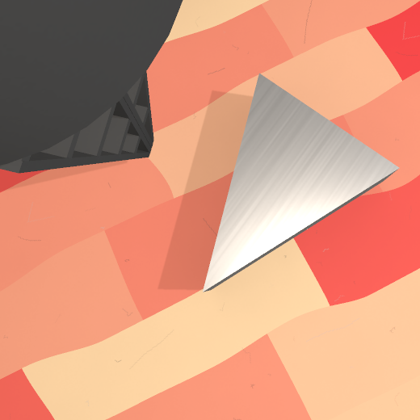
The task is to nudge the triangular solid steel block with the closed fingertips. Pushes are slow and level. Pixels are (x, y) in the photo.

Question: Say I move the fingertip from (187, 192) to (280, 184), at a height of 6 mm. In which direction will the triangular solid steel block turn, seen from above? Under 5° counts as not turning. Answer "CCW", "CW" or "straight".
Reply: straight
